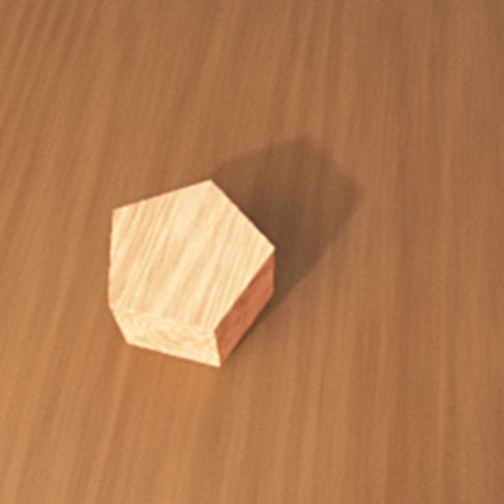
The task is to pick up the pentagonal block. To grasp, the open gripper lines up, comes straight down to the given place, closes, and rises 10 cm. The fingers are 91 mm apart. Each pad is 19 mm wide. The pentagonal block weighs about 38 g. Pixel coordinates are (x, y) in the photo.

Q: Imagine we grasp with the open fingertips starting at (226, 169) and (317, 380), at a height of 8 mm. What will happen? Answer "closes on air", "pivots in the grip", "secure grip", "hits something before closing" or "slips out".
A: slips out
